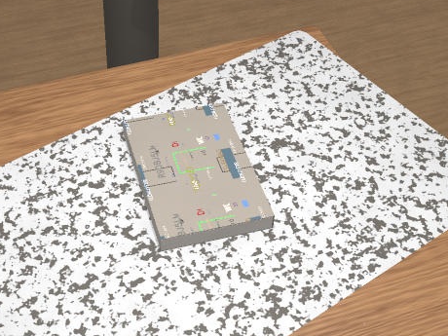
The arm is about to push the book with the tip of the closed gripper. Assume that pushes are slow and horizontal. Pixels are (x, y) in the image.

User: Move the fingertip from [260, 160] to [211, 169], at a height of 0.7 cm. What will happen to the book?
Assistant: It slides along with almost no turn.
